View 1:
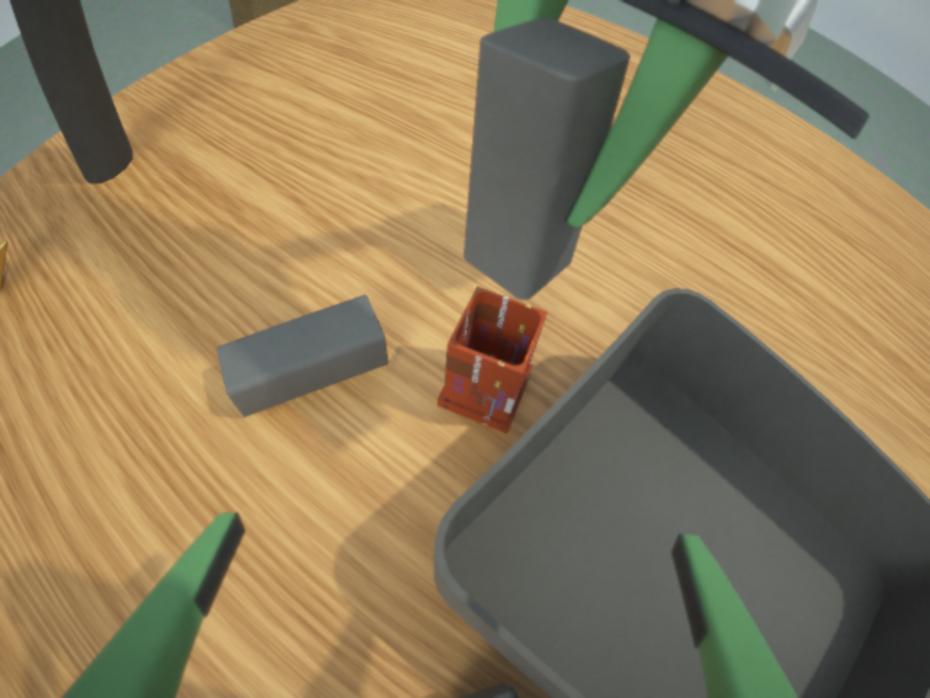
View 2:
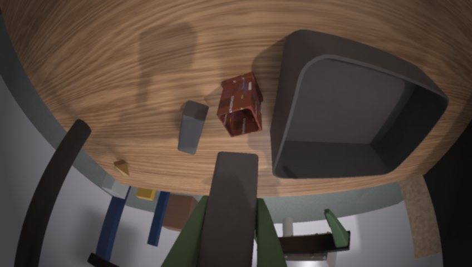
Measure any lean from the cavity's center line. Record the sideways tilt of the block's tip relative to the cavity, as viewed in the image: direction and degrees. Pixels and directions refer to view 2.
Right, 2°

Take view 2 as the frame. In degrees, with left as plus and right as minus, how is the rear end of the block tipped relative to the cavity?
+2°

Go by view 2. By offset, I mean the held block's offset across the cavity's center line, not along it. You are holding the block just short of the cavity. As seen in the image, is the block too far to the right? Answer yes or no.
Yes

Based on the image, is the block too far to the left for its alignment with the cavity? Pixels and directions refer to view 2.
No

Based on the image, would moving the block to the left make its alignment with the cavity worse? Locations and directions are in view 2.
No

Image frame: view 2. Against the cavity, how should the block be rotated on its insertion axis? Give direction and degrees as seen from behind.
Anticlockwise 21°

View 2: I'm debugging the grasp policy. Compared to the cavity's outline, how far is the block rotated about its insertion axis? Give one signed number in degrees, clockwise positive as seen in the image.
21°
